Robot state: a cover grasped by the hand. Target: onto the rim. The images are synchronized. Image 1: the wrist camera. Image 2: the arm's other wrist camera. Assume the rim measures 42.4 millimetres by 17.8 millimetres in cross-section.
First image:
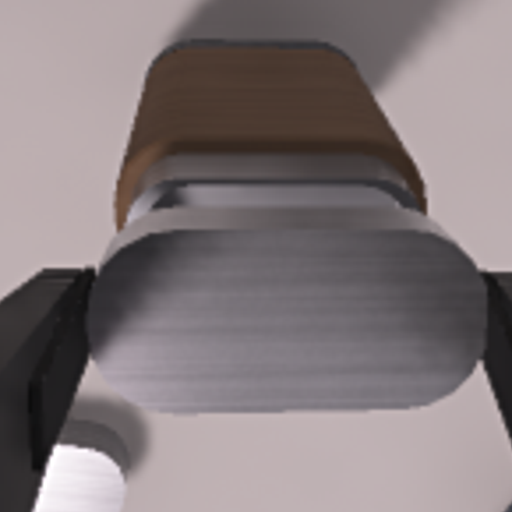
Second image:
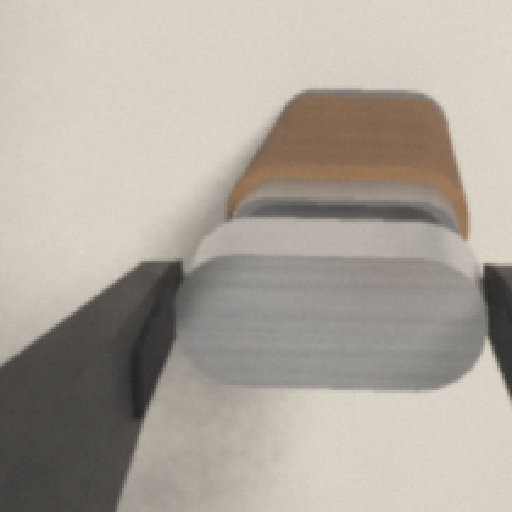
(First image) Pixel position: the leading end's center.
(283, 290)

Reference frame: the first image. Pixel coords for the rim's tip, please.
(276, 239)

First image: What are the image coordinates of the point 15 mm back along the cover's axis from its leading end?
(291, 320)

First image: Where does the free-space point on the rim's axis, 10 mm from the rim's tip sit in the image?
(280, 259)

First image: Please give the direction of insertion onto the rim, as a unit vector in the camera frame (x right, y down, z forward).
[-0.11, -0.29, 0.95]

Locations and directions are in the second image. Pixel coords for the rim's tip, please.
(343, 247)

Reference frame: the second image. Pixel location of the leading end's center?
(337, 282)

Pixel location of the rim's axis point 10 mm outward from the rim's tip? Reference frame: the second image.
(340, 263)

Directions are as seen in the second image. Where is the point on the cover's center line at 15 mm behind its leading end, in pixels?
(330, 322)

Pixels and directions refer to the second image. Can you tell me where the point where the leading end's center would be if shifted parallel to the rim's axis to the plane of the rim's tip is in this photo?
(343, 244)

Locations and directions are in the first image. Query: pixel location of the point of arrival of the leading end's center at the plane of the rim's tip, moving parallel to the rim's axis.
(276, 242)

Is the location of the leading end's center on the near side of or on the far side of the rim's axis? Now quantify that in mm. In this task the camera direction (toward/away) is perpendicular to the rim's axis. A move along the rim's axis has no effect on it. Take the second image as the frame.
0 mm

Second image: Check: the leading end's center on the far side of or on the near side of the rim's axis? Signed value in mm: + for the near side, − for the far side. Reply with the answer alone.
0

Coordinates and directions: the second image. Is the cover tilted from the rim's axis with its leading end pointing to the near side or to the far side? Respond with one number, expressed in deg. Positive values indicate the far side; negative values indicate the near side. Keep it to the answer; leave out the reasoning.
-5

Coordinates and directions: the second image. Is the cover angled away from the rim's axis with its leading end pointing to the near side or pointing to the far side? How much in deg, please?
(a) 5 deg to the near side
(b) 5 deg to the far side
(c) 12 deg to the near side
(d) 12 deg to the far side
a

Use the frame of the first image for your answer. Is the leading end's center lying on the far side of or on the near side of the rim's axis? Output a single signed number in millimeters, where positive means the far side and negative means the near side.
0
